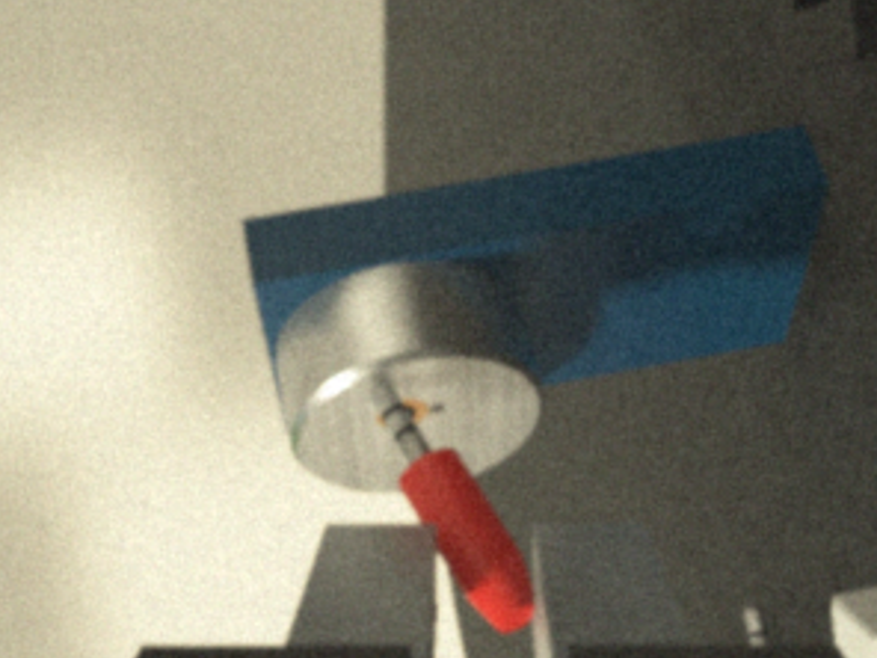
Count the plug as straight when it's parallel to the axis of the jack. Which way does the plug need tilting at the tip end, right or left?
Right
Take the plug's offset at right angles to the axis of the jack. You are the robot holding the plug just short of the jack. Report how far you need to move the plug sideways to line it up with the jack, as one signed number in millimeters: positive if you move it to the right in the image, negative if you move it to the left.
+2 mm
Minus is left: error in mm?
-2 mm
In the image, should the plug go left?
No
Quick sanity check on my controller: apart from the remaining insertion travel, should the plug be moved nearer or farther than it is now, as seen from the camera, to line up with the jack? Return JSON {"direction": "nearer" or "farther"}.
{"direction": "farther"}
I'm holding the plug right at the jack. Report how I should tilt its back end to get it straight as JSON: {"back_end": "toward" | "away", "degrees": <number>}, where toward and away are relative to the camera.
{"back_end": "toward", "degrees": 2}
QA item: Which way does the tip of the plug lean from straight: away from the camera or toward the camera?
The tip leans 2° toward the camera.
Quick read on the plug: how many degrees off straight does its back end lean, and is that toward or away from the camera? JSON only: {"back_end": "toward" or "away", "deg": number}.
{"back_end": "away", "deg": 2}
